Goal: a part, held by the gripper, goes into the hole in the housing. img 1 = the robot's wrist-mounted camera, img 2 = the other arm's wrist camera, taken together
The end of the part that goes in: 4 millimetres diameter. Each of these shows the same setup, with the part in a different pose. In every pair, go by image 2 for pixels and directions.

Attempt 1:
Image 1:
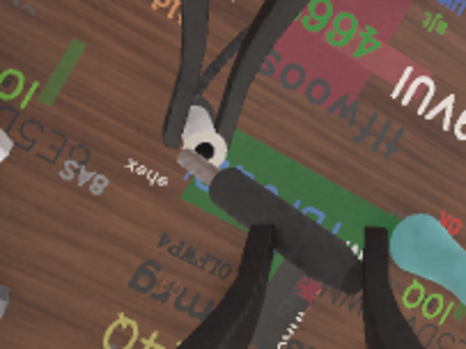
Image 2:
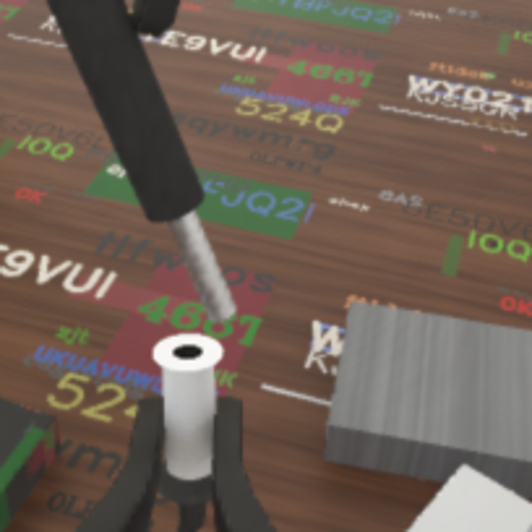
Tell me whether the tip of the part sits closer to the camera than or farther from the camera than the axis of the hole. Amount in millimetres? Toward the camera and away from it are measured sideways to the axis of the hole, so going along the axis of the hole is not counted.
Closer, 0.6 mm
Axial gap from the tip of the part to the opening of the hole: 6.0 mm

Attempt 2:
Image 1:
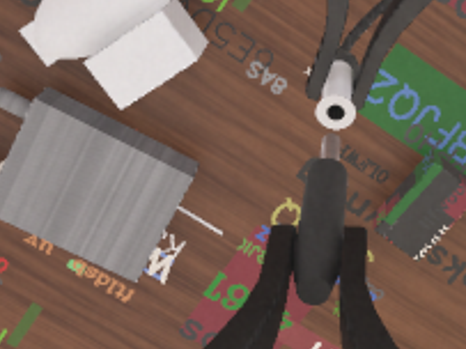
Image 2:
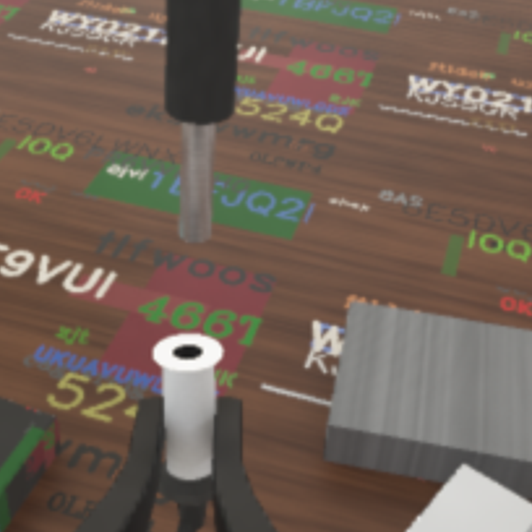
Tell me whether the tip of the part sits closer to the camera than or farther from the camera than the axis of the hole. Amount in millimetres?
Closer, 4.9 mm
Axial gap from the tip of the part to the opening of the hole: 19.6 mm

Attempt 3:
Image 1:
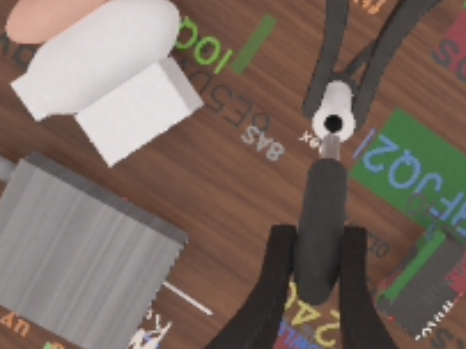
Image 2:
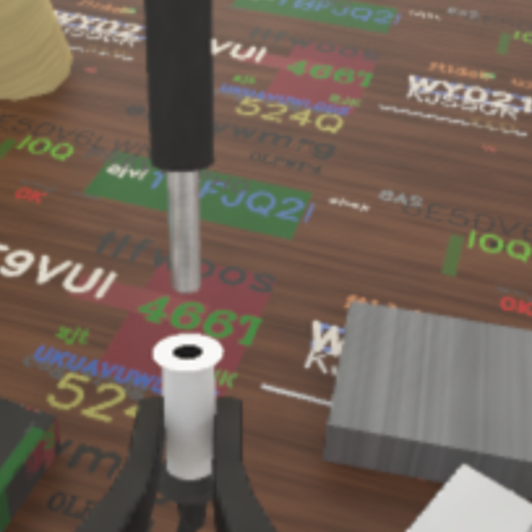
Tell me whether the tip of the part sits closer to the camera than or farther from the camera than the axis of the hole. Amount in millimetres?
0.0 mm
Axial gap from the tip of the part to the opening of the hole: 9.9 mm
